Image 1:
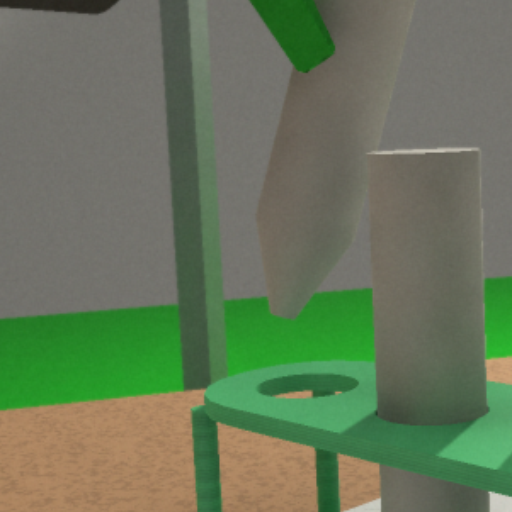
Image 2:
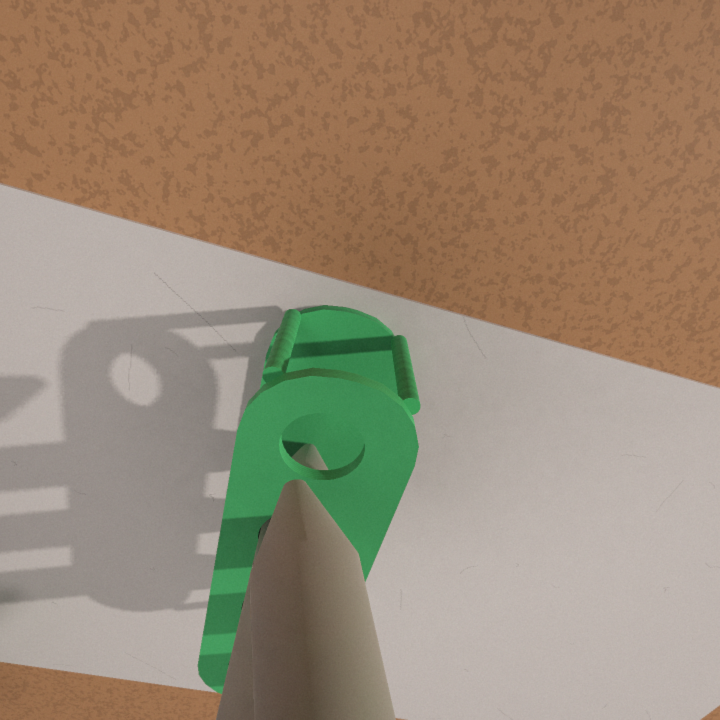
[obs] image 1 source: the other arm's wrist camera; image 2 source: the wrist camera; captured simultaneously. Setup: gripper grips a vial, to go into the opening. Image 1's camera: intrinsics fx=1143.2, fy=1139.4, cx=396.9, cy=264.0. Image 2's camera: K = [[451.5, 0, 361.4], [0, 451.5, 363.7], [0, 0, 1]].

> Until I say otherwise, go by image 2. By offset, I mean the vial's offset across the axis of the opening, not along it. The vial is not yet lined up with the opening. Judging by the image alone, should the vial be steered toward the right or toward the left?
Toward the right
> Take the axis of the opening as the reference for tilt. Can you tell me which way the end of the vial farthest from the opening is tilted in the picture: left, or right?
Right
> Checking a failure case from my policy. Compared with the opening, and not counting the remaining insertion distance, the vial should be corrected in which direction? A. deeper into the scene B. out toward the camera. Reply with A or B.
A
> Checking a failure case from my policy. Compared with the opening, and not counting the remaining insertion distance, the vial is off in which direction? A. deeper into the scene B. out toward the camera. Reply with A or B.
B
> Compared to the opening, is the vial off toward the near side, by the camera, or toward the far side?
Toward the near side, 1.2 mm.
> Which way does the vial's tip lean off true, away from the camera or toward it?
Toward
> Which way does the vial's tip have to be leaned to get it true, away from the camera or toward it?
Away
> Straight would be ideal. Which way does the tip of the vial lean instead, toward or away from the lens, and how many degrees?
Toward the lens, 10°
